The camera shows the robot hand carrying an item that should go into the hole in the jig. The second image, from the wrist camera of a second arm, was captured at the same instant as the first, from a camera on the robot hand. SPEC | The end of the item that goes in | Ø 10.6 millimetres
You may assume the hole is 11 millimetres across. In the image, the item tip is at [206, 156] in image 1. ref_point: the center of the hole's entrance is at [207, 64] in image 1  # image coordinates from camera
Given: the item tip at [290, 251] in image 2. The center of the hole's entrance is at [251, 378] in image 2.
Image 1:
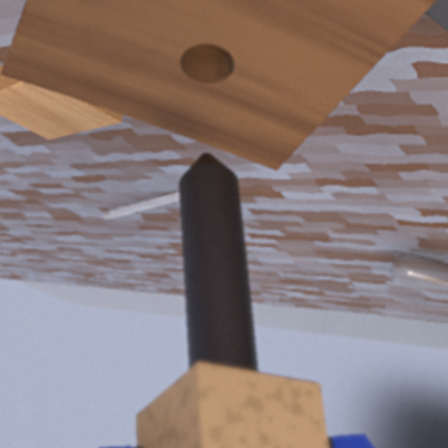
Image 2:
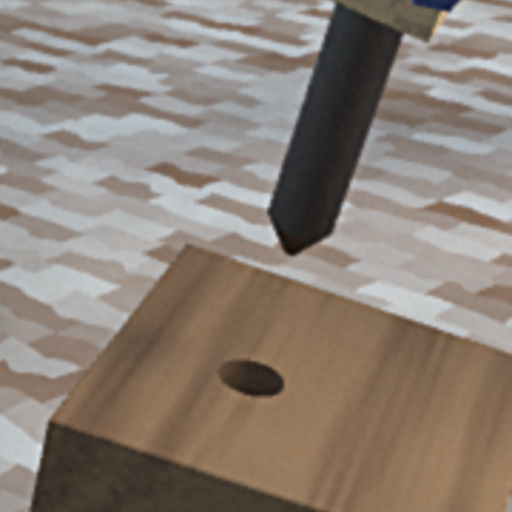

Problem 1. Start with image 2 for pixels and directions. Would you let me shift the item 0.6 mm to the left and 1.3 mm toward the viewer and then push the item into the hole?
Not yet. That move goes the wrong way. Swing the item's tail end 3 degrees to the left and 7 degrees away from the viewer, pivoting on its leading end. Shift the item 0.6 mm to the left and 1.3 mm away from the viewer. Then slide it straight in.
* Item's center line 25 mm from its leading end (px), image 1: [216, 273]
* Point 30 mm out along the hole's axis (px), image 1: [196, 178]
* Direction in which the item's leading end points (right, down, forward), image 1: [-0.03, -0.88, 0.46]
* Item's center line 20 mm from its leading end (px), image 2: [326, 146]
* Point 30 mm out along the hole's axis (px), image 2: [294, 218]
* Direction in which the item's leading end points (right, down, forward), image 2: [-0.36, 0.75, 0.55]
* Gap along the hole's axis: 24.9 mm
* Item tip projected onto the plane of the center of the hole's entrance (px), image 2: [254, 383]
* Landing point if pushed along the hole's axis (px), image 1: [214, 63]
